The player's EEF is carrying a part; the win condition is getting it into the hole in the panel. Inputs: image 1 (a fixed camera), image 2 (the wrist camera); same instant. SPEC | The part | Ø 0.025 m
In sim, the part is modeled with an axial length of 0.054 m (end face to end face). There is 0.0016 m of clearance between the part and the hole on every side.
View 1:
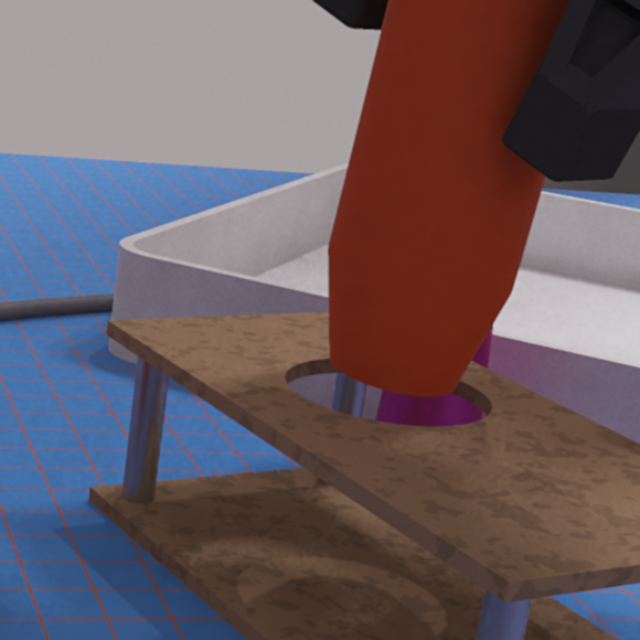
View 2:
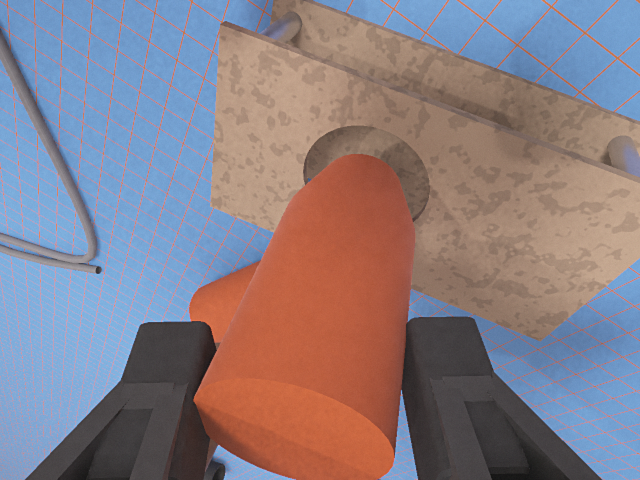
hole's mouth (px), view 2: (363, 185)
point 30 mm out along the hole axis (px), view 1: (423, 173)
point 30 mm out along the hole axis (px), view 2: (321, 283)
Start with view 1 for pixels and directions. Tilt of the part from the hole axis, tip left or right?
left
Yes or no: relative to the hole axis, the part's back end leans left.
no
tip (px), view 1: (391, 371)
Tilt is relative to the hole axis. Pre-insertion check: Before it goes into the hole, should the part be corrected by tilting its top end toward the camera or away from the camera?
Its top end should be tilted 2° away from the camera.
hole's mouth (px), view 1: (387, 390)
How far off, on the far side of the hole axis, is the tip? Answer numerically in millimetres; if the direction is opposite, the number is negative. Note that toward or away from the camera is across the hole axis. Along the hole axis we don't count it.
0.5
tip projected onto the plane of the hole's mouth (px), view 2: (363, 183)
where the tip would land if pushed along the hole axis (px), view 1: (388, 389)
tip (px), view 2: (360, 190)
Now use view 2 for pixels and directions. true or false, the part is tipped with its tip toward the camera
false
